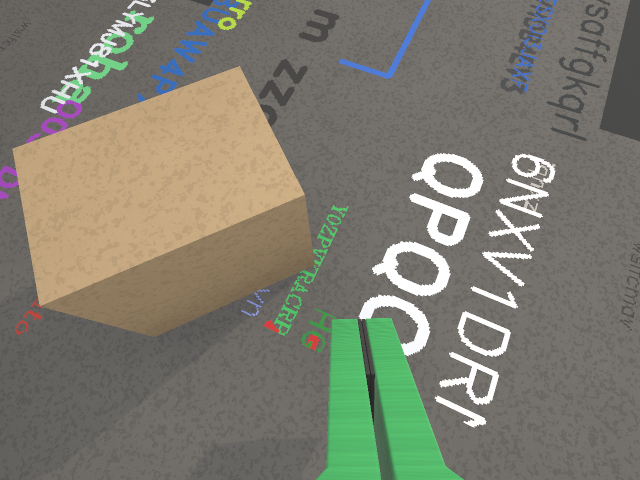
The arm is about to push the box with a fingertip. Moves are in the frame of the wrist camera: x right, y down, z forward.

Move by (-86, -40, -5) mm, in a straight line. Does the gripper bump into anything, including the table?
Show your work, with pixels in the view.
Path of the gripper's tip: (361, 345) to (96, 225)
Height above the table: 27 mm to 49 mm
After 43 mm, a finger hits the box at (210, 265).
Answer: Yes

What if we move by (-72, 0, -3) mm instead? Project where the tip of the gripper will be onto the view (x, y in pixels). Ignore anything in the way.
(143, 348)

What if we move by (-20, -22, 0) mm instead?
(301, 280)

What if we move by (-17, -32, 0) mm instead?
(310, 250)

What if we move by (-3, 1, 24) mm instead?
(346, 332)

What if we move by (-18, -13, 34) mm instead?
(311, 292)
